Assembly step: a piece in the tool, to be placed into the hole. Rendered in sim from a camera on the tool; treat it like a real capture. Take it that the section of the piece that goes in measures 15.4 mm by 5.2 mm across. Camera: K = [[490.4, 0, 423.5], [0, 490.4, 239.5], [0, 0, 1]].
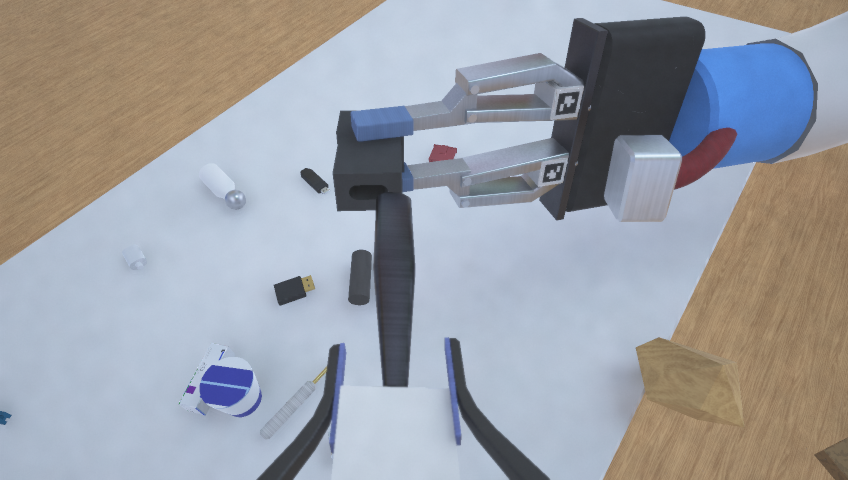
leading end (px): [393, 195]
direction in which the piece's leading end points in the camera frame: [-0.05, -0.59, 0.81]
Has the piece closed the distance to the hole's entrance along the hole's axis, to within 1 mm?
no
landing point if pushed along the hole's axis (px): [393, 183]
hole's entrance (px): [368, 192]
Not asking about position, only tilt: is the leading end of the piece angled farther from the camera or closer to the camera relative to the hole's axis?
farther
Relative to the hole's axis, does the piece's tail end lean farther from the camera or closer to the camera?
closer
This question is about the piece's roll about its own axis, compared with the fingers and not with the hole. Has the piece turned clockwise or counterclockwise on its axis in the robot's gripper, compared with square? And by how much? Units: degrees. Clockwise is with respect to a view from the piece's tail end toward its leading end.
8° clockwise
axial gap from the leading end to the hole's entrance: 10 mm
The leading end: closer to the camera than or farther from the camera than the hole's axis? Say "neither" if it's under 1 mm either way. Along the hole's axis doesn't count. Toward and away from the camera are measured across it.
closer
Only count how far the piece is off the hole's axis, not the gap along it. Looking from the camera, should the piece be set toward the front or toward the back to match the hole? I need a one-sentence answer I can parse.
It should be set toward the back.
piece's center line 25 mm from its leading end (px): [394, 227]
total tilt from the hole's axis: 3°
